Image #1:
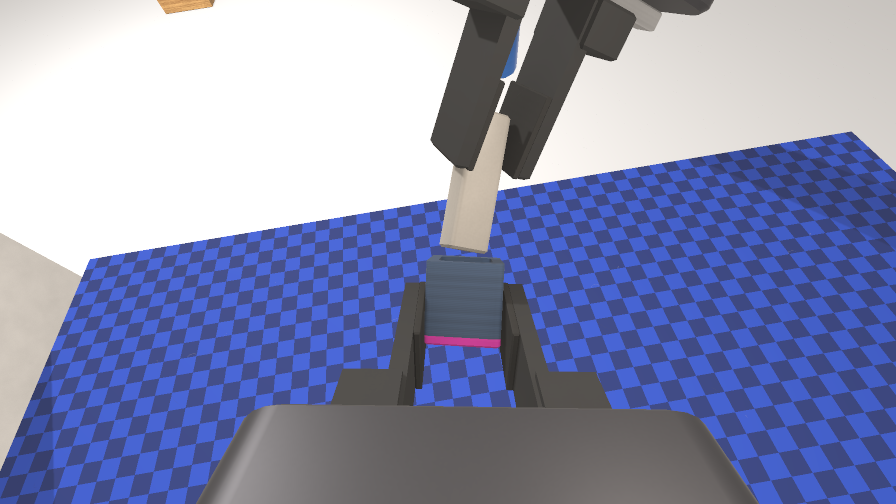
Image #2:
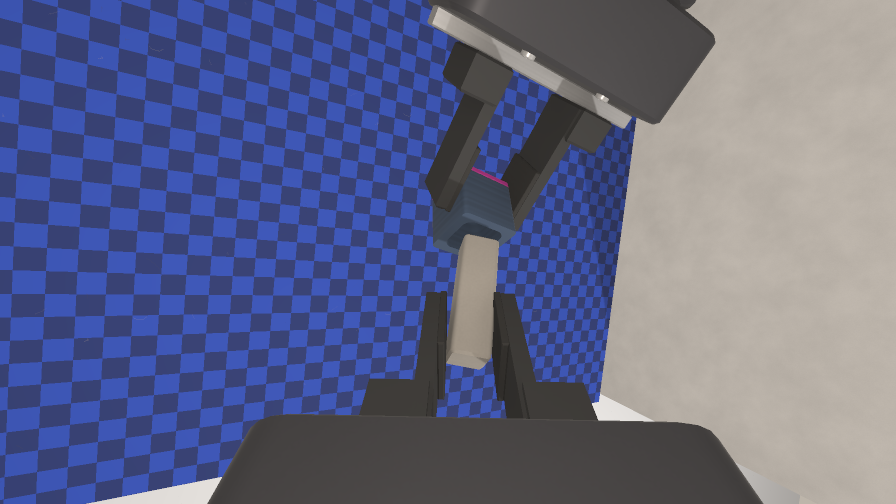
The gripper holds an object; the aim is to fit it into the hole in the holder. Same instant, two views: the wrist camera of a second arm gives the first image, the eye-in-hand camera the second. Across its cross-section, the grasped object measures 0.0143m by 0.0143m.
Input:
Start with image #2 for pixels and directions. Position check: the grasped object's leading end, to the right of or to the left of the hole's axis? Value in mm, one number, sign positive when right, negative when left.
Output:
1.8
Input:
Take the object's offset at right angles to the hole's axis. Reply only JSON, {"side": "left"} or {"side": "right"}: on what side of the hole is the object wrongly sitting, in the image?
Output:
{"side": "right"}
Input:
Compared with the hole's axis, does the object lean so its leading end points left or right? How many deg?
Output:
right, 9 degrees
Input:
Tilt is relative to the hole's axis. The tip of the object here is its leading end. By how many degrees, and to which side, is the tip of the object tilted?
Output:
9° to the right
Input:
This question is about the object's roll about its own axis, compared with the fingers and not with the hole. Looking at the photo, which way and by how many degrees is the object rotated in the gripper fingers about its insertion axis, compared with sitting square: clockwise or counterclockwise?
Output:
clockwise, 11°
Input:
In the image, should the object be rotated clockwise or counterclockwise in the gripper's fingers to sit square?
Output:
counterclockwise
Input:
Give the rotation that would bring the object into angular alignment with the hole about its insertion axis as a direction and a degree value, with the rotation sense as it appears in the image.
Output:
clockwise 22 deg
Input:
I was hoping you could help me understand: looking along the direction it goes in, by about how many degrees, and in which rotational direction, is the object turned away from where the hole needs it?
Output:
22° counterclockwise
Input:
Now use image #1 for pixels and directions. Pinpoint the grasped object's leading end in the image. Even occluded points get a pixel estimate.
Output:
x=462, y=250
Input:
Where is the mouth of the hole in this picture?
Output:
x=465, y=259
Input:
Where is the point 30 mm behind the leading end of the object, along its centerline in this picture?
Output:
x=476, y=168
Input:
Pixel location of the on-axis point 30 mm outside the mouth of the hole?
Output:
x=469, y=175
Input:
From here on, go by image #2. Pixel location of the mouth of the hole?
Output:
x=473, y=239
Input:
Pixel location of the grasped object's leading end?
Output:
x=478, y=245
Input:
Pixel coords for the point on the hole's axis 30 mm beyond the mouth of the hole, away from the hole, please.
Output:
x=479, y=303
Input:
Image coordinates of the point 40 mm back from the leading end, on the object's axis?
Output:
x=469, y=336
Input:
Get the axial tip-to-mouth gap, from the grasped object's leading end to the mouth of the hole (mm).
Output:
3.3 mm
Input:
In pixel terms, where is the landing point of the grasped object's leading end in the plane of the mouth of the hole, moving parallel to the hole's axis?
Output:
x=478, y=239
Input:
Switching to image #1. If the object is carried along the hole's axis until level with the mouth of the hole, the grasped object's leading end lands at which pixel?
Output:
x=461, y=259
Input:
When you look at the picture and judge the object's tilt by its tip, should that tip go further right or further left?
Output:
The tip should go further right.
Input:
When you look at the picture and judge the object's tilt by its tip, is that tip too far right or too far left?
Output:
The tip is too far left.
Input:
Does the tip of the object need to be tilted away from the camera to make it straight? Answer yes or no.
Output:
yes
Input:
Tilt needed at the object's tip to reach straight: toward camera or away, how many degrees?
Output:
Away, 5°
